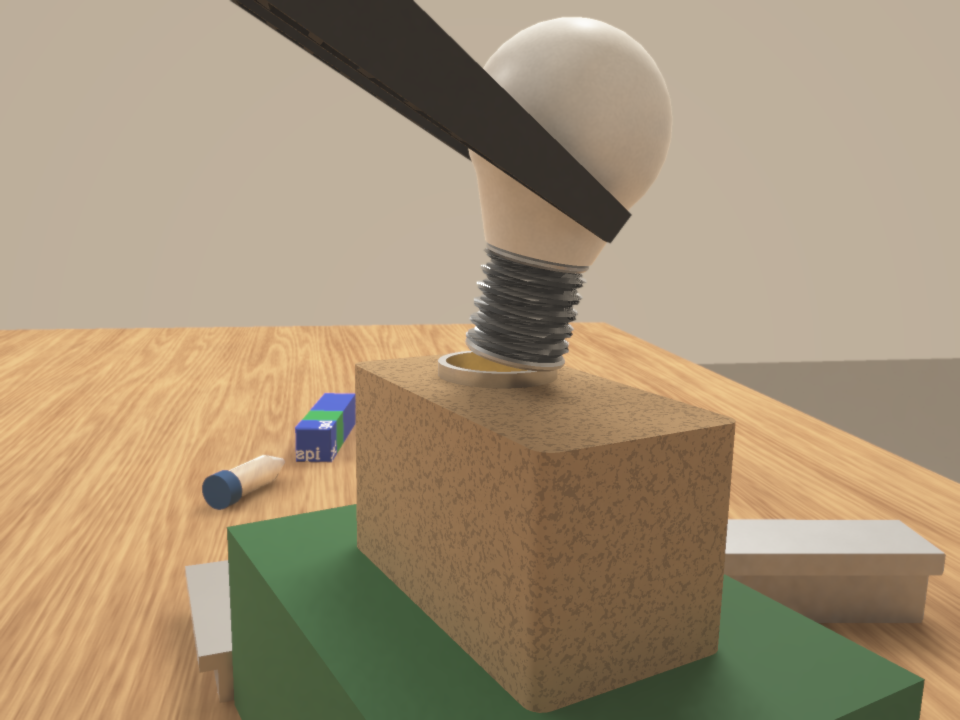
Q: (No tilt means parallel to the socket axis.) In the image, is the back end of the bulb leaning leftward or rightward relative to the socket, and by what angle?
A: Rightward, 11°
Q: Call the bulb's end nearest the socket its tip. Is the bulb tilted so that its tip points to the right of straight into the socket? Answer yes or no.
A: no
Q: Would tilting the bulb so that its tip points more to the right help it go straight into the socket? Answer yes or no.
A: yes
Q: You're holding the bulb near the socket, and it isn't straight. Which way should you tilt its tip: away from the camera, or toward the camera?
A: toward
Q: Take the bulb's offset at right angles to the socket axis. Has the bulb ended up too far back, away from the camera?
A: No
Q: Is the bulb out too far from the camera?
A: No
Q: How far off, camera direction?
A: 12.8 mm too close to the camera.
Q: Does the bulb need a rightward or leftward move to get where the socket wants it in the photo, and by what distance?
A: Leftward, 4.1 mm
